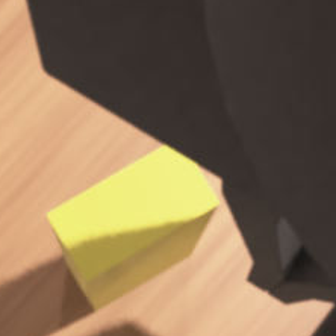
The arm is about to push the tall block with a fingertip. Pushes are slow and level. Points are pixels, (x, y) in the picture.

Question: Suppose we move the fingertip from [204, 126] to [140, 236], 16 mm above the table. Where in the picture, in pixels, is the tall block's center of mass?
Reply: [130, 238]

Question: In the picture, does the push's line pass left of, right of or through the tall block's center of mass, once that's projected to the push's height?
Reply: Through it

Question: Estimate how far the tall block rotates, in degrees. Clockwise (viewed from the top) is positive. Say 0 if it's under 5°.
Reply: 0
